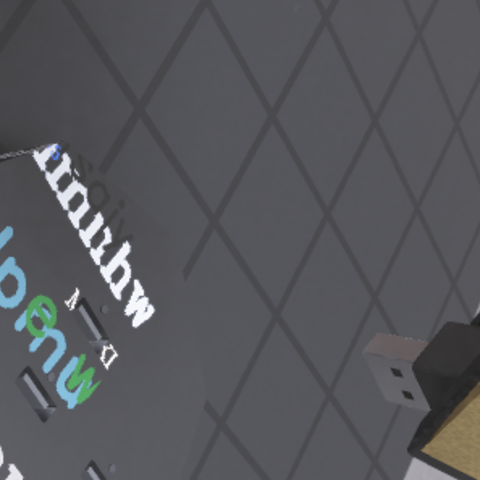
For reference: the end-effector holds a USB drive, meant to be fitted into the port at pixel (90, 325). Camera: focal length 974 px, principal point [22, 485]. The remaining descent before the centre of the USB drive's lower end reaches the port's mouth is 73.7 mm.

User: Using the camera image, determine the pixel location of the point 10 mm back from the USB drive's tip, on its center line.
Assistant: [434, 379]
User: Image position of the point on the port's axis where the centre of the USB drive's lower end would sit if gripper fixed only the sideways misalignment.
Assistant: [404, 324]
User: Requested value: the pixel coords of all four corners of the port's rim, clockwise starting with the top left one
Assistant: [83, 295], [109, 339], [97, 355], [70, 311]
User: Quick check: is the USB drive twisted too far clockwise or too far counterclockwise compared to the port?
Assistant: counterclockwise
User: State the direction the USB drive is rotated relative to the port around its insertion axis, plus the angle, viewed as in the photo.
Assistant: counterclockwise, 4°
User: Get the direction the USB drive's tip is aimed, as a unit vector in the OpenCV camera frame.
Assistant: [-0.52, -0.28, 0.80]
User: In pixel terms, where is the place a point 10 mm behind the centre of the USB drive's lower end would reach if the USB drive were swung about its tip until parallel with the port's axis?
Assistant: [441, 368]
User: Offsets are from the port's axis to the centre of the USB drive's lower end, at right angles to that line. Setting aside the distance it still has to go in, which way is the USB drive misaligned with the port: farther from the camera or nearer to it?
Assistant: Nearer
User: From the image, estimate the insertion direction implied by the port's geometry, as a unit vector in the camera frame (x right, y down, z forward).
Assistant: [-0.66, -0.12, 0.74]
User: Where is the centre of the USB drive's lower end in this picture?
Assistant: [381, 367]
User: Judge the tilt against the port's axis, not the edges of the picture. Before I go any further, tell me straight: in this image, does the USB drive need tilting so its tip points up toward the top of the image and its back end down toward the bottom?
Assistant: No
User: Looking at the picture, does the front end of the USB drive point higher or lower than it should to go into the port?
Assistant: higher
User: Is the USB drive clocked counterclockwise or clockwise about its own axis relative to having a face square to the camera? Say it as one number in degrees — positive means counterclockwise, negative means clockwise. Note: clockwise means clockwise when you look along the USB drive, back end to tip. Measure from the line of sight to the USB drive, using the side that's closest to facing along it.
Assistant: -35
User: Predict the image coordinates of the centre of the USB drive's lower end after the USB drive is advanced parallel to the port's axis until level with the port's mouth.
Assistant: [68, 357]
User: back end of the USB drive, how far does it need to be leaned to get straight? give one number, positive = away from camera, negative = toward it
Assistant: +9°
